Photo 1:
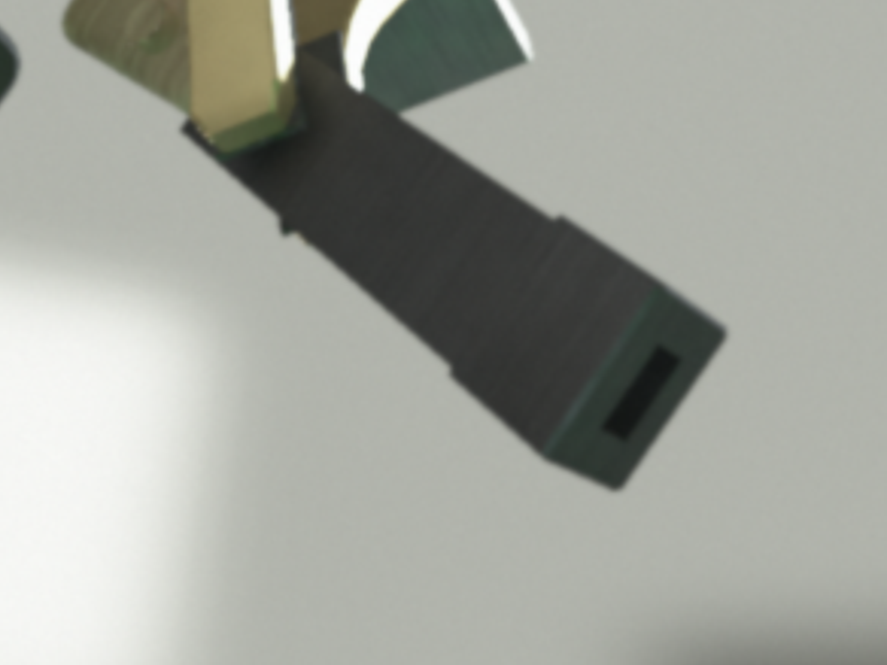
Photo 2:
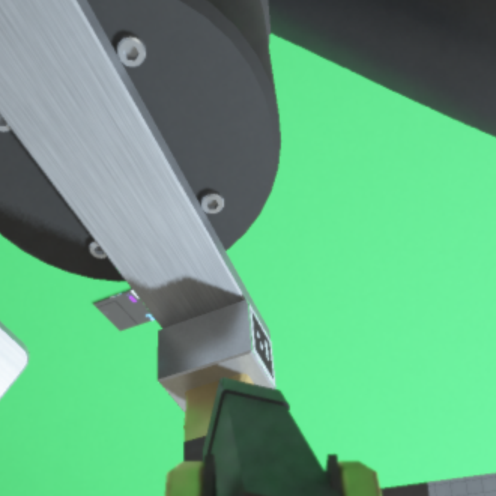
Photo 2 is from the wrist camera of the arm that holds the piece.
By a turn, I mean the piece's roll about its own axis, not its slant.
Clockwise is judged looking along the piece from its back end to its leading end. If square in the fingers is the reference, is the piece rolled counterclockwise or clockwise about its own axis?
Clockwise
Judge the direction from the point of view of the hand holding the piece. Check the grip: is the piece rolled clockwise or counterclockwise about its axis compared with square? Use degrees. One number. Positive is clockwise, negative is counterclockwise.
13.9
